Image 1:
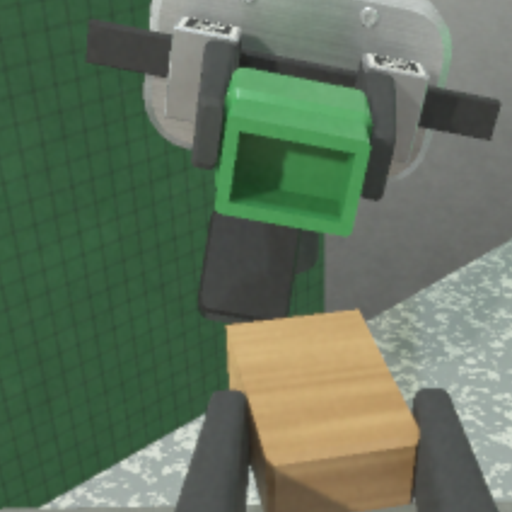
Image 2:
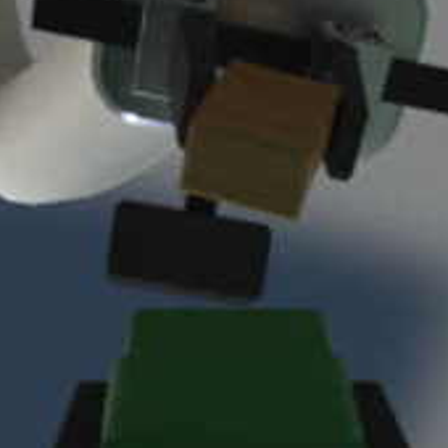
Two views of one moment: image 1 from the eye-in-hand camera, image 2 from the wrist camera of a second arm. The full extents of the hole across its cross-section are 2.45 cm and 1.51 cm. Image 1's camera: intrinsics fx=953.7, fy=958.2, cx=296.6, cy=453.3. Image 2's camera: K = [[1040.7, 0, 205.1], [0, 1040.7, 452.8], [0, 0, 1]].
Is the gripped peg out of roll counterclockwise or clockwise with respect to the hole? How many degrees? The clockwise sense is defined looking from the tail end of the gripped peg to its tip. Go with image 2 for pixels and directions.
counterclockwise, 11 deg
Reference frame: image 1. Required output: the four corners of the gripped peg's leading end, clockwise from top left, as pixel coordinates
[231, 326], [350, 312], [348, 368], [234, 382]
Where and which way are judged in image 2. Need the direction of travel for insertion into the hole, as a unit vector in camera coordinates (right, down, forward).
[0.00, 0.55, -0.84]
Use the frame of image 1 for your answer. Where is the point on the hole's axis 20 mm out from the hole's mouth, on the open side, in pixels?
[290, 209]
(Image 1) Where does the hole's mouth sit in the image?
[291, 178]
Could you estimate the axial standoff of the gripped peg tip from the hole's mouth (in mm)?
45 mm
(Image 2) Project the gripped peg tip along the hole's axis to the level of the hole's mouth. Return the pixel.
[252, 270]
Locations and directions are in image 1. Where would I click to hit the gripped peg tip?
[291, 348]
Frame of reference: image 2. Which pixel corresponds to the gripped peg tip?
[243, 174]
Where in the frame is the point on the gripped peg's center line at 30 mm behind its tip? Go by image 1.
[332, 453]
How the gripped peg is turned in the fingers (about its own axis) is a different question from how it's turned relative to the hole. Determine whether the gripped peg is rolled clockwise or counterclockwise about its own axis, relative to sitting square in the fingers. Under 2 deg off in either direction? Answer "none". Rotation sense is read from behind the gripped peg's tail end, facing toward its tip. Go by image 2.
none
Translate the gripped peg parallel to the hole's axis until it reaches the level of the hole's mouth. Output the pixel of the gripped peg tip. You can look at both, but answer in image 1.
[294, 255]
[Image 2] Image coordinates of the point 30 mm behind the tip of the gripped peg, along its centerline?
[273, 117]
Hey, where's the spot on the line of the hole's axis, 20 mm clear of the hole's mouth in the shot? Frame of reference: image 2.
[224, 312]
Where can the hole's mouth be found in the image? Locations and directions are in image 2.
[226, 367]
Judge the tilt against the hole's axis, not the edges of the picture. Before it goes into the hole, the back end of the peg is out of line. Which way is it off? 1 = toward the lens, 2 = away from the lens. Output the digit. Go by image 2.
1
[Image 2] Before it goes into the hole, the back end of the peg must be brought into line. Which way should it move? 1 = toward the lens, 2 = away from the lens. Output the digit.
2
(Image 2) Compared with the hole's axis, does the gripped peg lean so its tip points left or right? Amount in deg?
left, 14 deg
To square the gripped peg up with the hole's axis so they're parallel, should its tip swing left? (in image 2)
no
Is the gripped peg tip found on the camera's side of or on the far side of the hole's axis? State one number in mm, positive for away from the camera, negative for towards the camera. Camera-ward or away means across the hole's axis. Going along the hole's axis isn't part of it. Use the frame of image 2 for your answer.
-16
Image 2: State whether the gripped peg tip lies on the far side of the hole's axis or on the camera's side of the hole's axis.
camera's side
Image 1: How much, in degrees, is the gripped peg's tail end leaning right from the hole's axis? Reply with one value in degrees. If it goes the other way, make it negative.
+13
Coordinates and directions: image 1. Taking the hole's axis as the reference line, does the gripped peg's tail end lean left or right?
right
